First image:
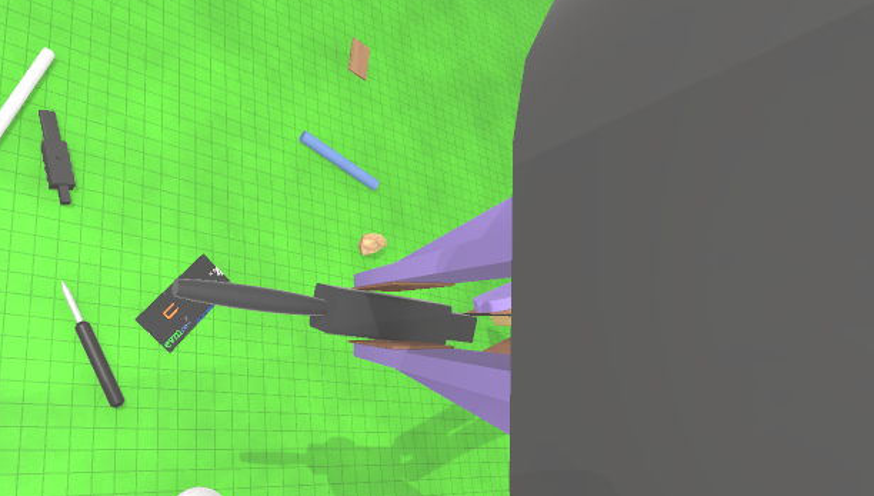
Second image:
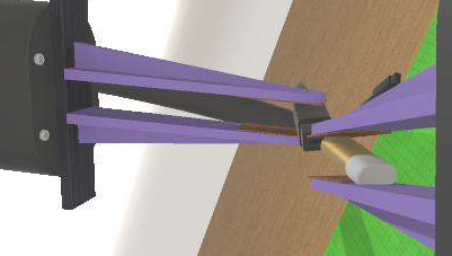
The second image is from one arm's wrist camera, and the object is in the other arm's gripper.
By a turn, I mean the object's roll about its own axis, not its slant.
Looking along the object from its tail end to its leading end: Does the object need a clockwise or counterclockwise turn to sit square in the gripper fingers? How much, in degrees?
Counterclockwise, 8.9°

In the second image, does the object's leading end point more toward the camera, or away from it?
Toward
